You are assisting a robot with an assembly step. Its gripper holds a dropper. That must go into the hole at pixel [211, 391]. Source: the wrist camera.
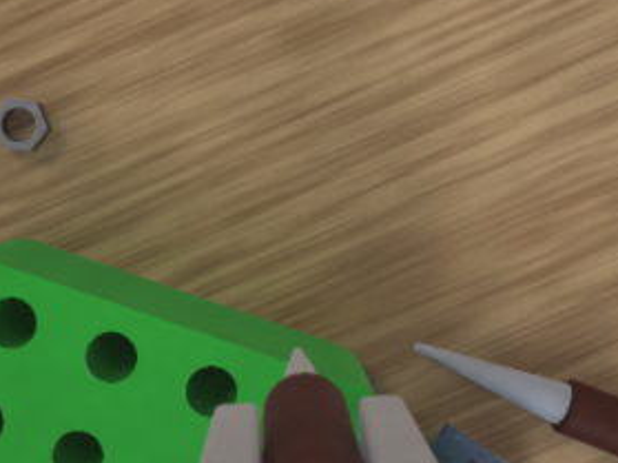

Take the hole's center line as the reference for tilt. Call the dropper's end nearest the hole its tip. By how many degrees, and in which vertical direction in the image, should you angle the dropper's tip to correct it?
3° down
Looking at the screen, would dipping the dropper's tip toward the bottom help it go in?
Yes
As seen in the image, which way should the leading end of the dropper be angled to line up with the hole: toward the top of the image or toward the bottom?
bottom
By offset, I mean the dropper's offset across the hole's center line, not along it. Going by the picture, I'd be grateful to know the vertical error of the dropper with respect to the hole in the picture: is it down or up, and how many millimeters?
Up, 9.5 mm
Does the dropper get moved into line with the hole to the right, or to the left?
left
